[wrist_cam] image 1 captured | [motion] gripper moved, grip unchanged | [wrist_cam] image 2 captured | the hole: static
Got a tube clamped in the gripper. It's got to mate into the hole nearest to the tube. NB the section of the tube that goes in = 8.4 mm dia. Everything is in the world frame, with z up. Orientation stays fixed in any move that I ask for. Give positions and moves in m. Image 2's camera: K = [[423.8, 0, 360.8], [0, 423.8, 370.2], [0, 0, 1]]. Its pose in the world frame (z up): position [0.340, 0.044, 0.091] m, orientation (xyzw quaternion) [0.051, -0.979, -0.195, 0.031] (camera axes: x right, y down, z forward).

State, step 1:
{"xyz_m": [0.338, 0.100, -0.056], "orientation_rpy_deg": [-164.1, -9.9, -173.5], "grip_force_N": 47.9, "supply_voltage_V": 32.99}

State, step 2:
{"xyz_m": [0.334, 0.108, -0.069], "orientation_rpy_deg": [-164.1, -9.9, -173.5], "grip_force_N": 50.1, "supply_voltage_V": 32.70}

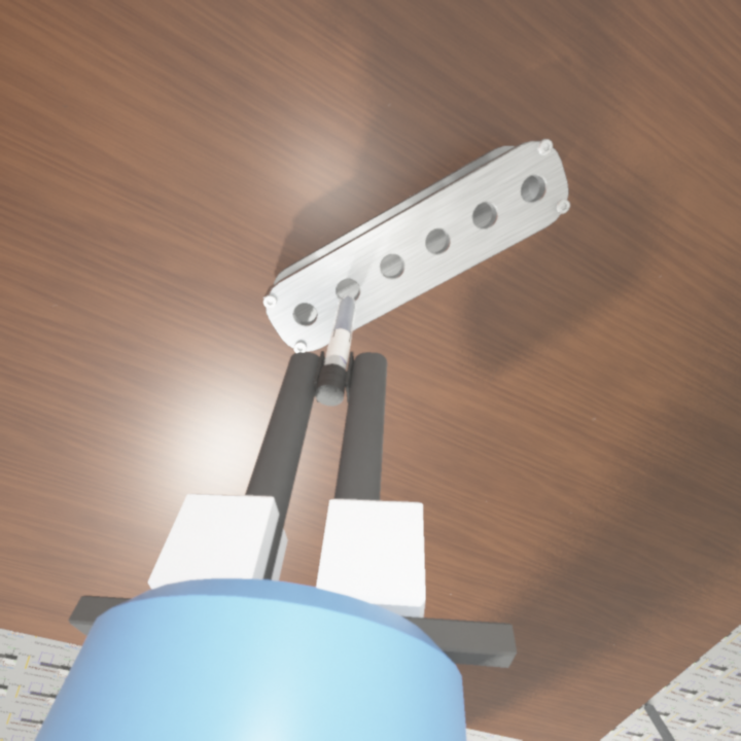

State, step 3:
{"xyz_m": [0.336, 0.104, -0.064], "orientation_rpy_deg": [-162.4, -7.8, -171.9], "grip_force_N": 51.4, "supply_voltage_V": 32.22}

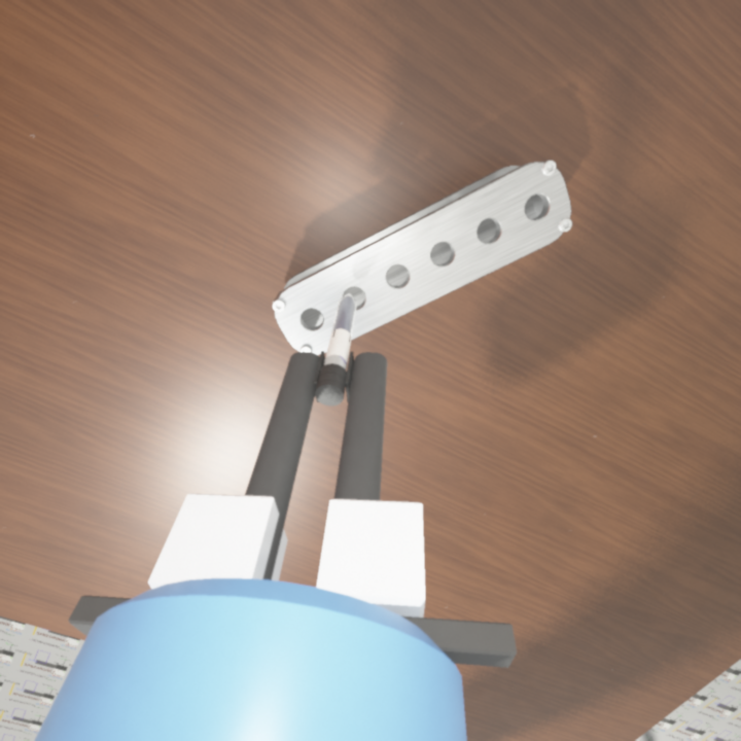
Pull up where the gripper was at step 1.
[0.338, 0.100, -0.056]
